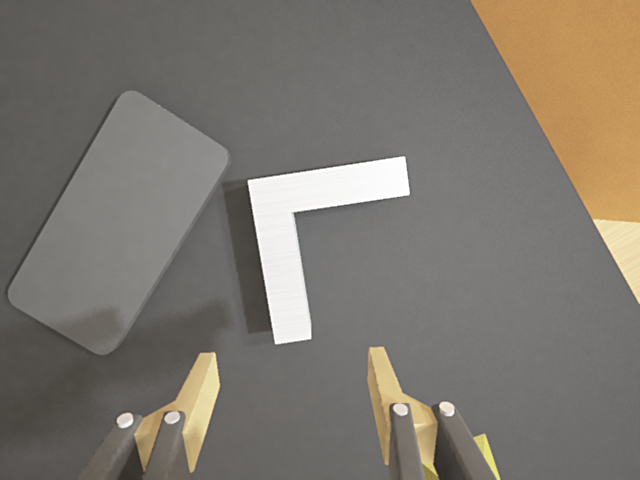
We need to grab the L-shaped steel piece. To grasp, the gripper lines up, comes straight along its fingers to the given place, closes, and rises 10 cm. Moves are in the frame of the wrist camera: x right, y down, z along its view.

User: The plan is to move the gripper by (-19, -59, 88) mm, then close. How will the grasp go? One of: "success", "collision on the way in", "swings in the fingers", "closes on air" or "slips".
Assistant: success

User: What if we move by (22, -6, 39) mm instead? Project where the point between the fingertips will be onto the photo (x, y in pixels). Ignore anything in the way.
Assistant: (340, 331)

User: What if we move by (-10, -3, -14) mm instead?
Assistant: (265, 371)
